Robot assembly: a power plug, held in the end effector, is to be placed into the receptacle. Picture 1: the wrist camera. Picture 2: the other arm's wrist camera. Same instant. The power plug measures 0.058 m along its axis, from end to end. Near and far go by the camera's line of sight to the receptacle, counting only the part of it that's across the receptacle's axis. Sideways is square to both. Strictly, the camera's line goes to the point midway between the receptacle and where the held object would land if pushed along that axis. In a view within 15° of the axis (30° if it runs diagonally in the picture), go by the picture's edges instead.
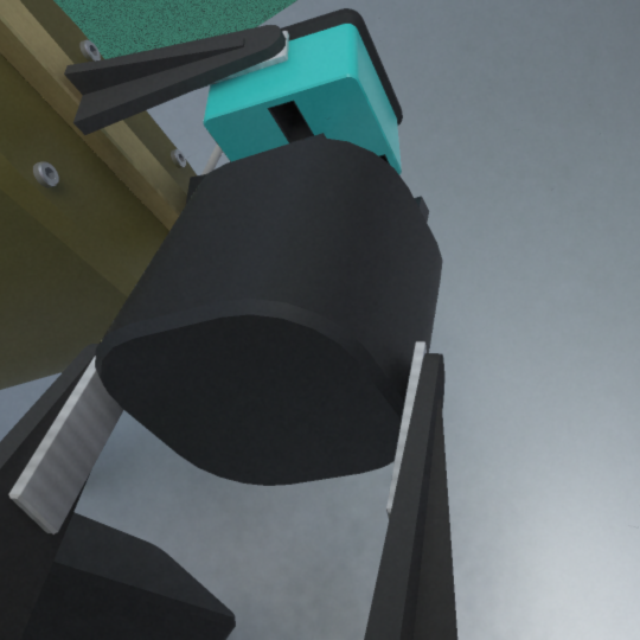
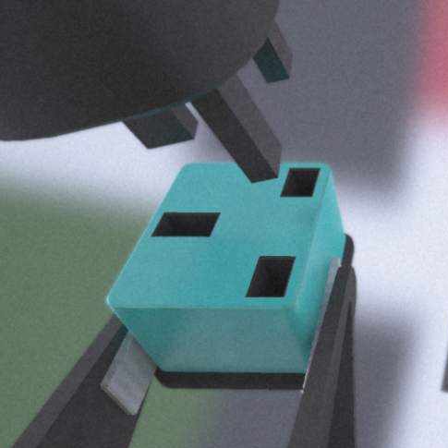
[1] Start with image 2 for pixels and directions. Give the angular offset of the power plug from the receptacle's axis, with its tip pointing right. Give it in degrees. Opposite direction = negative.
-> +13
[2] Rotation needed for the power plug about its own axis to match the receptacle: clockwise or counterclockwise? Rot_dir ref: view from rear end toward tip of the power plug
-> Clockwise
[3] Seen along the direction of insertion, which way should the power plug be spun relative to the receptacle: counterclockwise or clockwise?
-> It should be spun clockwise.
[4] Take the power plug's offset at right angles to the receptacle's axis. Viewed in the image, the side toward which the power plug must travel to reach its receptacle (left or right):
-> Left
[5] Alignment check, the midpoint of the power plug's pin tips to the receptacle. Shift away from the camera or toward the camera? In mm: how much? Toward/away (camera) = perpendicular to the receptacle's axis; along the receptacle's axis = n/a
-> 7.0 mm toward
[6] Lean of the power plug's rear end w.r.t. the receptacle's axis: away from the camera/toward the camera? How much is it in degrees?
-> 3° toward
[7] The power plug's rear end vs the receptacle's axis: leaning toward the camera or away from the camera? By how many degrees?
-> 3° toward
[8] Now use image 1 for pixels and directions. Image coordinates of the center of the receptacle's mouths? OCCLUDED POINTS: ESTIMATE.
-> [308, 150]
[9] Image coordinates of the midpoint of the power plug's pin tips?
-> [343, 182]
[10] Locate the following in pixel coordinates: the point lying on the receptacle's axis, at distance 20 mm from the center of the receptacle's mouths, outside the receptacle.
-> [306, 215]
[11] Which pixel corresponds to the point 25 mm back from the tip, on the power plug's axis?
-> [314, 262]
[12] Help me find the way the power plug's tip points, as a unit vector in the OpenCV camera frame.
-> [0.04, -0.71, 0.70]
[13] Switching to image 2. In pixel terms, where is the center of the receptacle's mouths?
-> [231, 224]
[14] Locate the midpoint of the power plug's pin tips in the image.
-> [219, 128]
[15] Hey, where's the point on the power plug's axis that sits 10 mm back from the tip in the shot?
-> [180, 76]
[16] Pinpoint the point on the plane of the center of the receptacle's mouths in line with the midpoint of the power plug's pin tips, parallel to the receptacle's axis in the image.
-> [244, 192]
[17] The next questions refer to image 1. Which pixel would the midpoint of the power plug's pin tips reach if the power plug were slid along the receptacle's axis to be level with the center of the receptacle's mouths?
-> [343, 140]
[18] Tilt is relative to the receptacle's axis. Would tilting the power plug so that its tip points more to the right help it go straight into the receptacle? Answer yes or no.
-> no
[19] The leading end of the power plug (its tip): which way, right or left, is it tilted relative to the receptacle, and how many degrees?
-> Right, 12°
